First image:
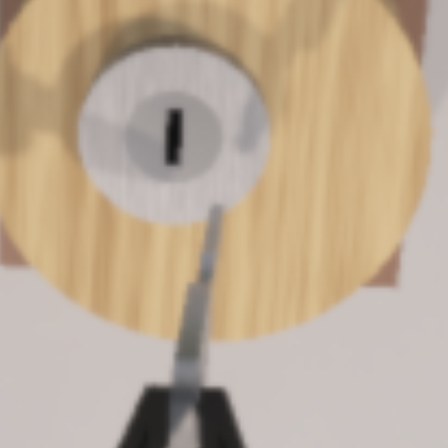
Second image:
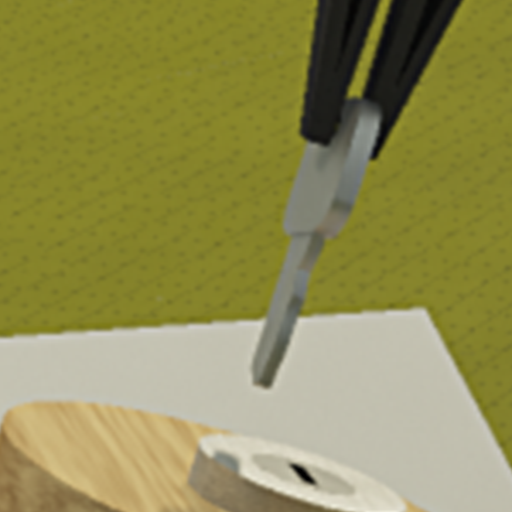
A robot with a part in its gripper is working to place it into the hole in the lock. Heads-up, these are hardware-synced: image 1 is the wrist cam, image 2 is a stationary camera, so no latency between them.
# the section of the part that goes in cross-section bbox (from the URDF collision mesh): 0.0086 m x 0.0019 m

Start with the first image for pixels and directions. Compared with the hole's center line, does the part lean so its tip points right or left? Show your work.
Tip at (217, 210)
30 mm back along its center line: (191, 370)
If it were straight, that would be at (215, 316)
The difference has a component of 20.6 px left
At about 8.01 px/mm, that's 20.6 / 8.01 = 2.6 mm
Its tail end leans asin(2.6 / 30) = 5° that way, so its tip points right
So: Right
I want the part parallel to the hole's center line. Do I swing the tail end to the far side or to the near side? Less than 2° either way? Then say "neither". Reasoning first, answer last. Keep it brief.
If it were straight, the part would be seen about 26° from end-on
It's seen about 43° from end-on
Its tail end leans 43 - 26 = 17° to the far side, so its tip points to the near side
So: Near side
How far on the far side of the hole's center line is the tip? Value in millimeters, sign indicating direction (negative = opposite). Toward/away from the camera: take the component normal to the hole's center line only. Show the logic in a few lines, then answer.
The first image: tip at (217, 210), hole at (173, 137)
The second image: tip at (261, 386), hole at (303, 474)
Let g be the gap along the axis, d the offset away from the first image's camera, and s the offset to the right in the first image
s ≈ 6.9 mm
In the first image it looks 9.8 mm out along the axis: 0.39 g + 0.92 d - 0.04 s = 9.8
In the second image it looks 9.2 mm out along the axis: 0.98 g + 0.2 d - 0.07 s = 9.2
Solving: g = 8.4 mm, d = 7.4 mm
So: 7.4
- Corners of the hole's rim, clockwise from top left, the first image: (167, 108), (183, 109), (180, 166), (164, 165)
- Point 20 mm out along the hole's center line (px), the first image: (168, 195)
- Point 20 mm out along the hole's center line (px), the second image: (351, 331)
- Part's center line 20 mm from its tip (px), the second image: (307, 243)
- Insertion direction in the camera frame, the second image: [-0.31, 0.92, 0.24]
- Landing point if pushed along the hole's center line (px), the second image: (242, 445)
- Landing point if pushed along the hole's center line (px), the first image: (217, 185)
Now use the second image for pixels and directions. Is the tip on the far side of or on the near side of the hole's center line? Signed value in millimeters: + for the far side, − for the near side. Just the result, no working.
4.9
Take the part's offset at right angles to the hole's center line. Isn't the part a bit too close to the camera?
No
